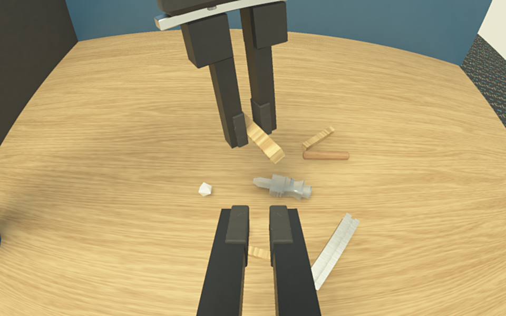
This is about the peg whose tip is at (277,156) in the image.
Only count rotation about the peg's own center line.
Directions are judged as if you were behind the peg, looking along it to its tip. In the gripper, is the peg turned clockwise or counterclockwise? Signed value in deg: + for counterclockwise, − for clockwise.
-22
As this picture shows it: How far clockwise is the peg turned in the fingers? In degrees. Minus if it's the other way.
-22
